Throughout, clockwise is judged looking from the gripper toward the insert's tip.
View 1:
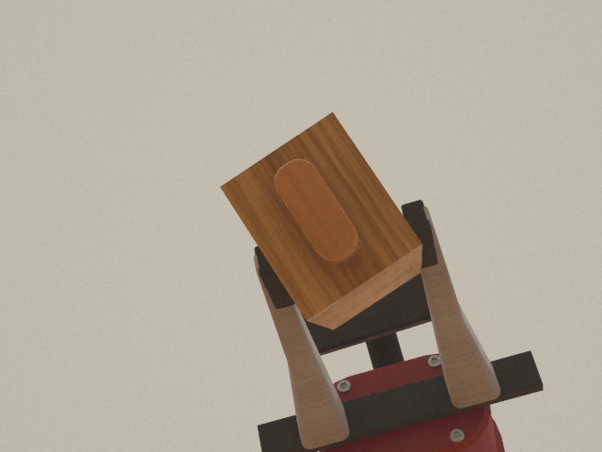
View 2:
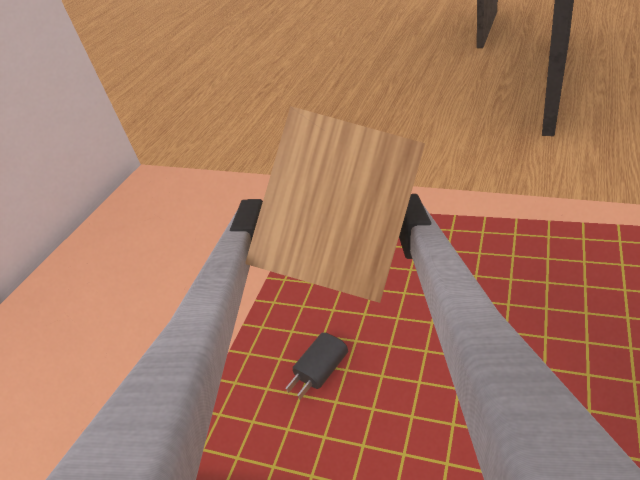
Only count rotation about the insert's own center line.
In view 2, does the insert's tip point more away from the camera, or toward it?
Away

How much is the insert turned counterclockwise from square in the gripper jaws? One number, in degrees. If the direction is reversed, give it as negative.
-17.7
